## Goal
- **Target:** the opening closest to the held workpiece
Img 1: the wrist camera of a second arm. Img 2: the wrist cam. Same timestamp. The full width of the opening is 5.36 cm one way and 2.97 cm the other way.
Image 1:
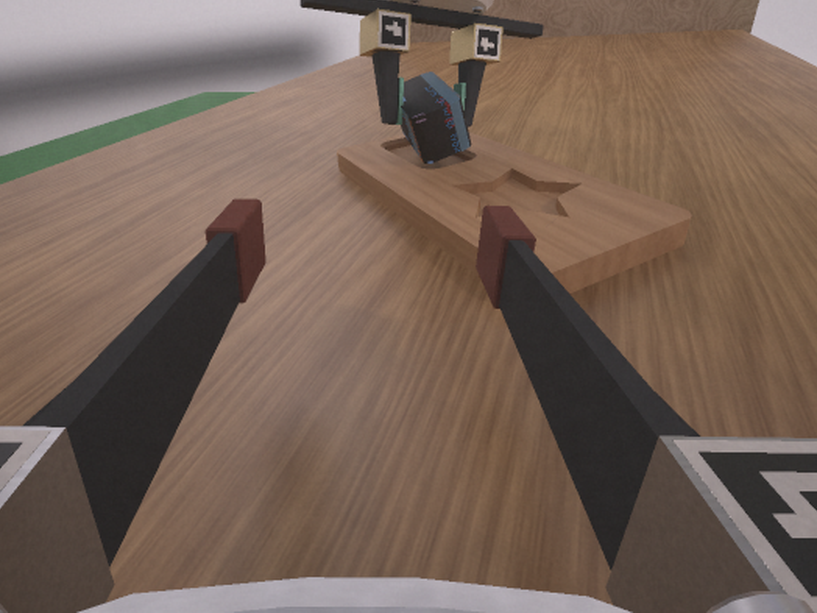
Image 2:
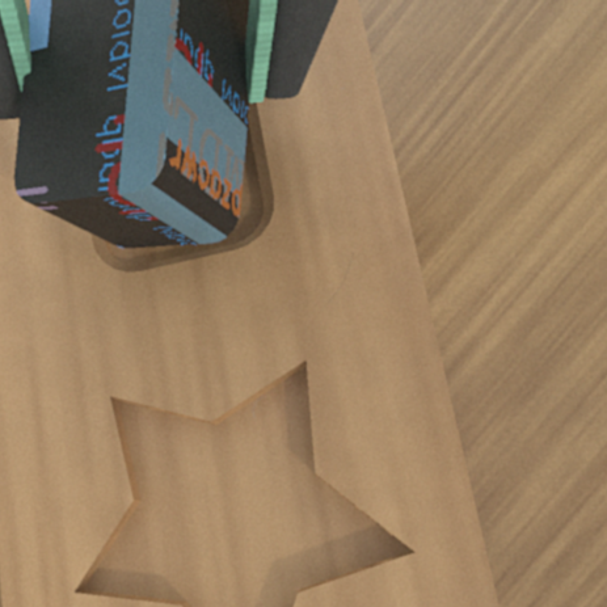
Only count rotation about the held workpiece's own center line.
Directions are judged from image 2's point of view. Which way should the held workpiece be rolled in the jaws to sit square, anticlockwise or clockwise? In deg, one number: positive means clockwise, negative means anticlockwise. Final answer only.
-10
